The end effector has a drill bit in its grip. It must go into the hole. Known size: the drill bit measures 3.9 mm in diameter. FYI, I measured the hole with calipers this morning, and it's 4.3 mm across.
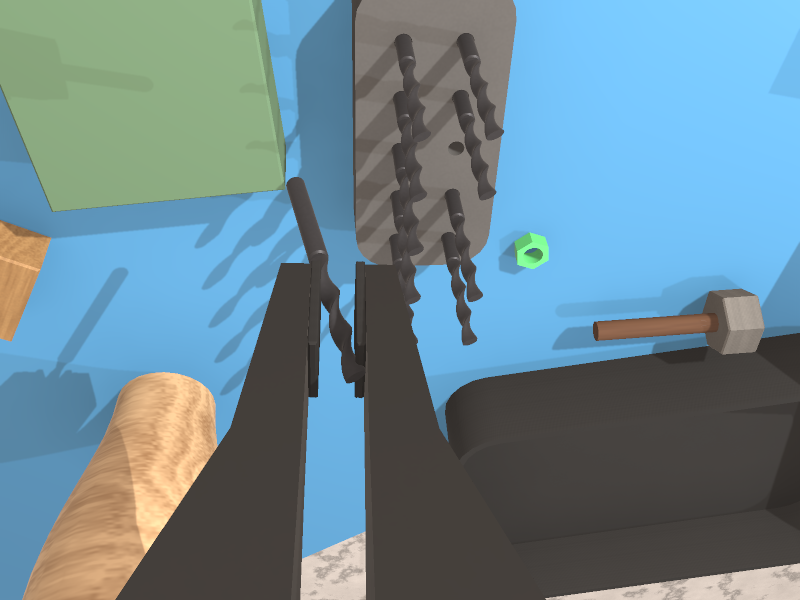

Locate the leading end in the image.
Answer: [295, 183]
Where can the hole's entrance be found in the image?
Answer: [456, 148]
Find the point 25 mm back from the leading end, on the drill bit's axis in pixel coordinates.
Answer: [318, 259]
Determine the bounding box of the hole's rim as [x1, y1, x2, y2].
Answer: [448, 141, 464, 155]
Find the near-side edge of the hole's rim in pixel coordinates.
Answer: [455, 141]
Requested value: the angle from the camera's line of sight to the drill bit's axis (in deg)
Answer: 37
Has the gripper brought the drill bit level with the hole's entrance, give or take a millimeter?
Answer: No
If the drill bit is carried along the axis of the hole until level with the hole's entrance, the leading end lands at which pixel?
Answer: [295, 93]
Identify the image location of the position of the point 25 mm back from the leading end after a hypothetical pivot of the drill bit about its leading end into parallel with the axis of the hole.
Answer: [294, 259]
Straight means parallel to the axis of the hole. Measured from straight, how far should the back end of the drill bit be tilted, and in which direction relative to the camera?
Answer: 3°, toward the camera
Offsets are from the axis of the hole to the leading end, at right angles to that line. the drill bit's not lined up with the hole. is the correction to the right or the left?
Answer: to the right
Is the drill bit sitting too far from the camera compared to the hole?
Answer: No
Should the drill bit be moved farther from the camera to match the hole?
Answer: Yes
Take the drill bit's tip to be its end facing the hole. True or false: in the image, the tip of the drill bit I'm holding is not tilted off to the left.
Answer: False
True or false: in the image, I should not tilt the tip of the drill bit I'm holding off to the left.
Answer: True
